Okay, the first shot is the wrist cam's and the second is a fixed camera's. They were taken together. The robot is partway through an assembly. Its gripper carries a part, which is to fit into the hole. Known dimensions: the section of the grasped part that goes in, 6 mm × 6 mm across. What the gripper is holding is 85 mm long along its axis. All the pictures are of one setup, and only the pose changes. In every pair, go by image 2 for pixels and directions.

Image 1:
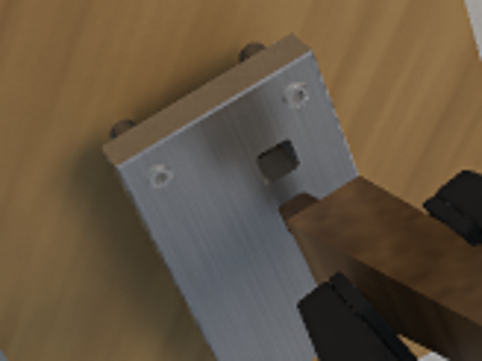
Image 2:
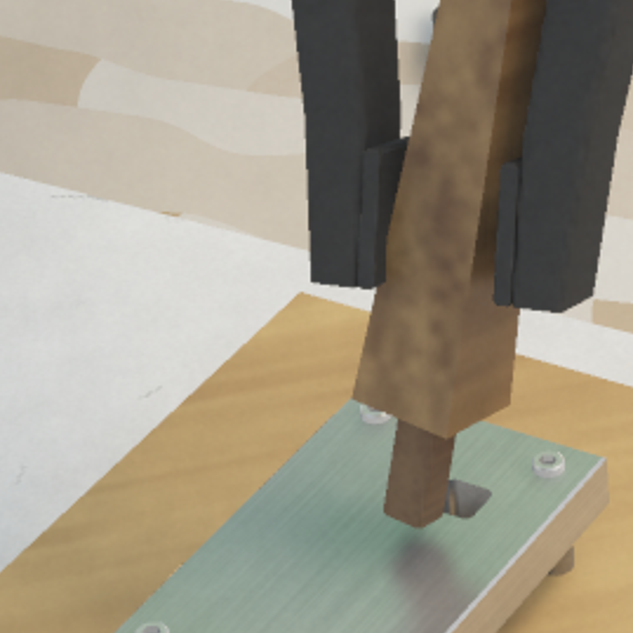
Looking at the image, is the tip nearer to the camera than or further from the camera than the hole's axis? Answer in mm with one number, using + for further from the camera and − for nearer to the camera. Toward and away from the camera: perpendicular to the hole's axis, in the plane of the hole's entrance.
-6.9
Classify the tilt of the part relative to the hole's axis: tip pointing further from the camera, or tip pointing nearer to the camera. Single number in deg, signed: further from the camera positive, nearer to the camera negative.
-10.6
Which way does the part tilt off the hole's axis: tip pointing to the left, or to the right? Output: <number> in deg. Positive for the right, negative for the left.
-13.3

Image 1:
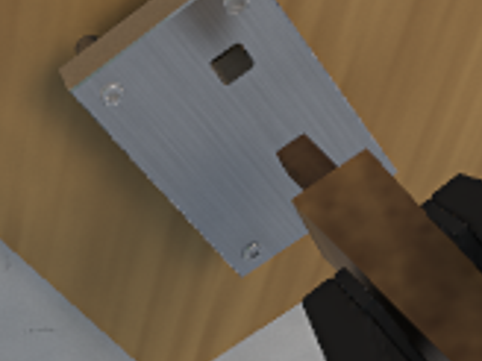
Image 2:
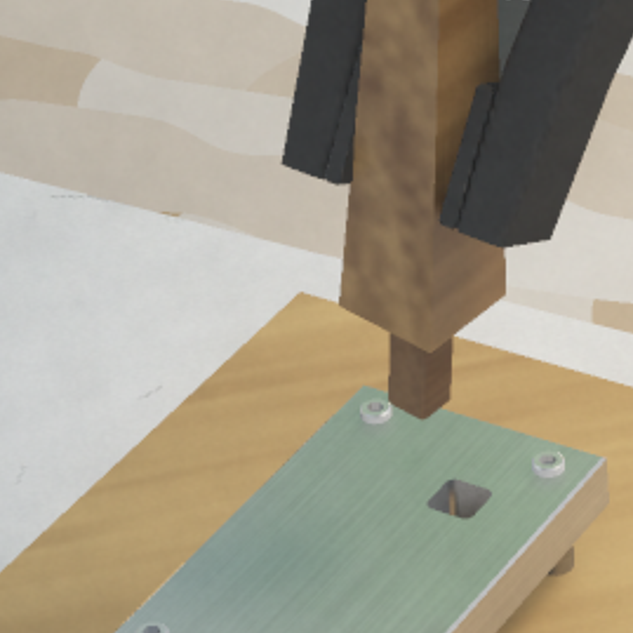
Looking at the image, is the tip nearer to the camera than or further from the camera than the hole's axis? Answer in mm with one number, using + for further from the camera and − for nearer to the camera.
-6.1
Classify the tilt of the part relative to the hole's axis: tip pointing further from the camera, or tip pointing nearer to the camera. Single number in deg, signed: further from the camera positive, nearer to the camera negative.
4.3
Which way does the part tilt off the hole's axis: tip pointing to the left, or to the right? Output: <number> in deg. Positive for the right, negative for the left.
-5.6

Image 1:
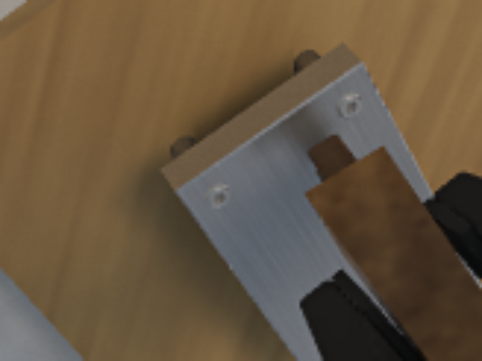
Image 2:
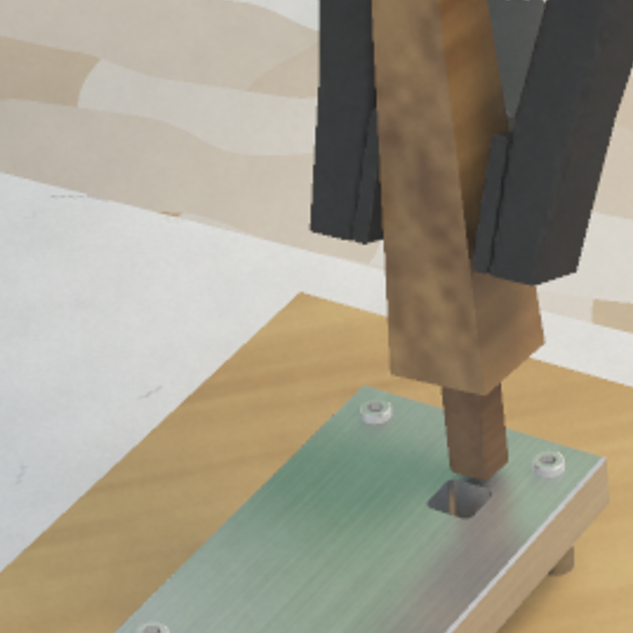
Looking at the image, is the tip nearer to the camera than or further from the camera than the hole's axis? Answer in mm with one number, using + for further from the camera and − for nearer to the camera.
4.7
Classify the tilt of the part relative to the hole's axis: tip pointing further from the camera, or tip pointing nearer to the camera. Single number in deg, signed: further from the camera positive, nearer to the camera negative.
-6.8
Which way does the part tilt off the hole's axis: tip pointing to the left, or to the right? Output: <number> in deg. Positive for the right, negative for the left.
1.1

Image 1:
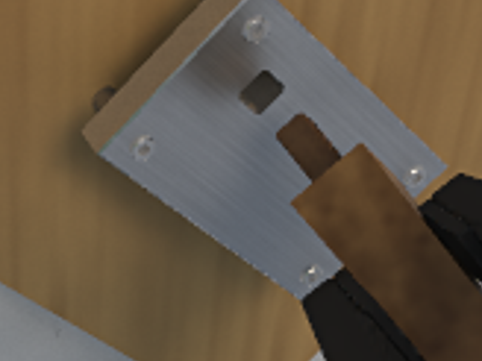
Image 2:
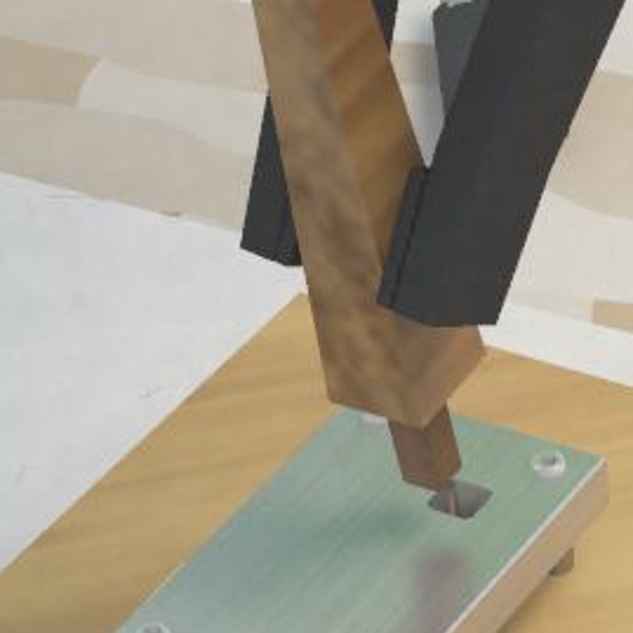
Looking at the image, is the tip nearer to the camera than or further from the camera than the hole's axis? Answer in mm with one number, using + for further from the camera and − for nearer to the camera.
-3.7
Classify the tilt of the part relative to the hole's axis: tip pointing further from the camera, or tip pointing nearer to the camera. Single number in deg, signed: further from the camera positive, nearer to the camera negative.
3.5
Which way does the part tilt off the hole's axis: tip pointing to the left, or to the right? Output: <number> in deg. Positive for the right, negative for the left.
7.0

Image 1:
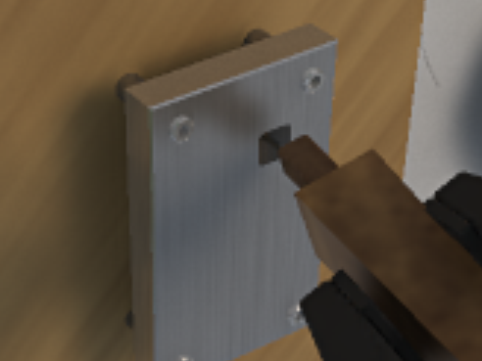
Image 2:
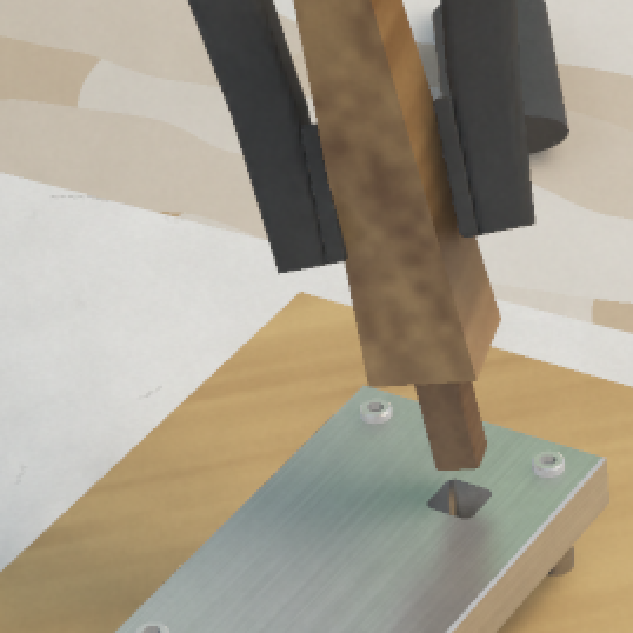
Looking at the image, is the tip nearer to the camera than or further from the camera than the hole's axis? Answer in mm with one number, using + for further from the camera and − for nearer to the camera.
1.2
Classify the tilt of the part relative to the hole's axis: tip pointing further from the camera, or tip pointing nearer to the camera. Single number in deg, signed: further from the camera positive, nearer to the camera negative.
-5.4
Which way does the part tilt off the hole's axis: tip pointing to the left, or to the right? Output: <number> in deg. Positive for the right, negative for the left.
7.8

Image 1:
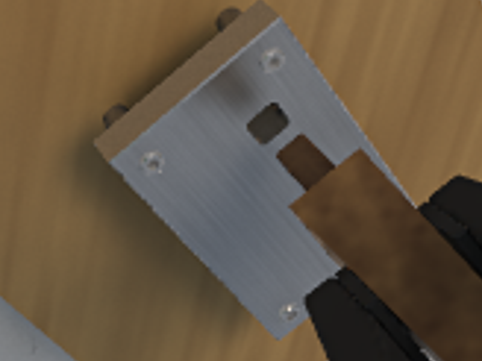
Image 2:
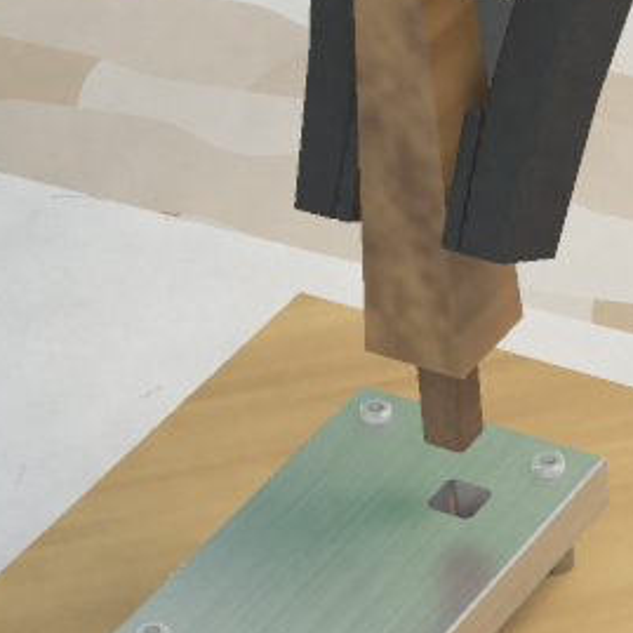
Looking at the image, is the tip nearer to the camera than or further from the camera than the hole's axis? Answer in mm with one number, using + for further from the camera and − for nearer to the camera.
0.0
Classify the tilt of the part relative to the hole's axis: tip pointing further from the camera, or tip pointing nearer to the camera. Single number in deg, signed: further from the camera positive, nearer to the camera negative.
0.0
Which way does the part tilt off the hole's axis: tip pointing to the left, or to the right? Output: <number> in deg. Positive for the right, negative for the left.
0.0
